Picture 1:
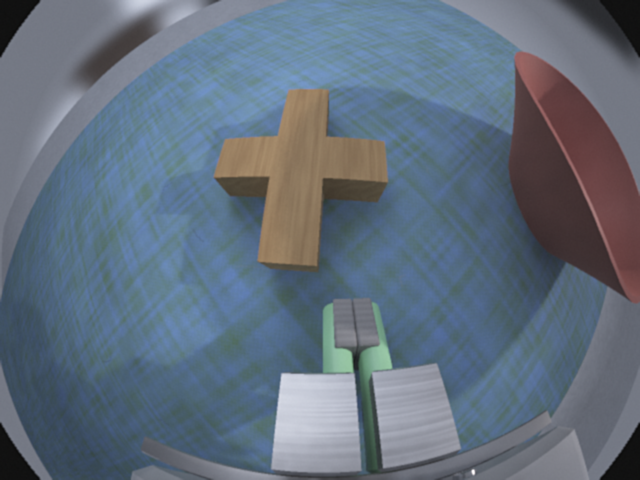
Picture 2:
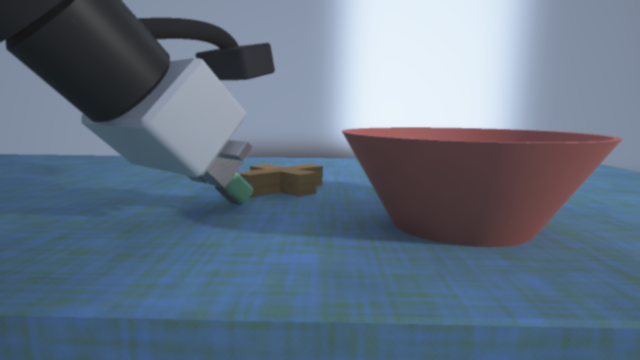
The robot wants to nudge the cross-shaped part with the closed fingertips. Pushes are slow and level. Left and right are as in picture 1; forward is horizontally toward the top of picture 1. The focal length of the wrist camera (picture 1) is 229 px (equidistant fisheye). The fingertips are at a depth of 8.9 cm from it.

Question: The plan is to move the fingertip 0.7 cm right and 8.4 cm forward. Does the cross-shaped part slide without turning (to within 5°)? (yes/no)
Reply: no
